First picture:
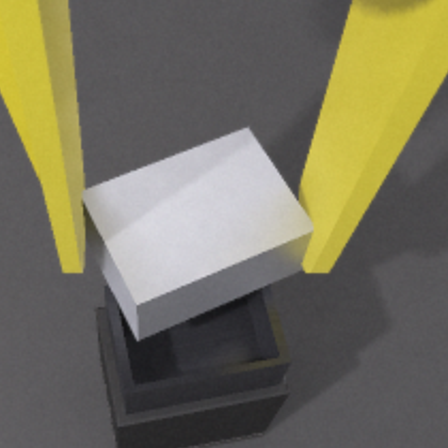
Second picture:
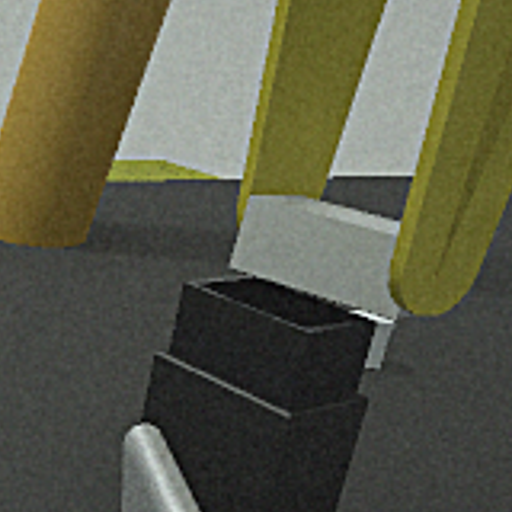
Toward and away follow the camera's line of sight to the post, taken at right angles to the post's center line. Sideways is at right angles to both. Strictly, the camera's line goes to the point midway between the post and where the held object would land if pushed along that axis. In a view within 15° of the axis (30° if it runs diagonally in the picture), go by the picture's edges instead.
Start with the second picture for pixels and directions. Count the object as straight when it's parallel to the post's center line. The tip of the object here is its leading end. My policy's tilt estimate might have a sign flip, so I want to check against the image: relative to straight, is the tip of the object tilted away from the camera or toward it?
The tip is tilted toward the camera.
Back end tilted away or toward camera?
away
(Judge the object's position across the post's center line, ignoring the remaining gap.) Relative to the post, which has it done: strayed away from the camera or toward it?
away
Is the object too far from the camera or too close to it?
Too far from the camera, by 11 mm.
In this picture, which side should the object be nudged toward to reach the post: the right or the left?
It should be nudged toward the left.
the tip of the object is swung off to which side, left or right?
left
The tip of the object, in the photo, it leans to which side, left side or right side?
left
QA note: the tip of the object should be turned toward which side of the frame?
Right
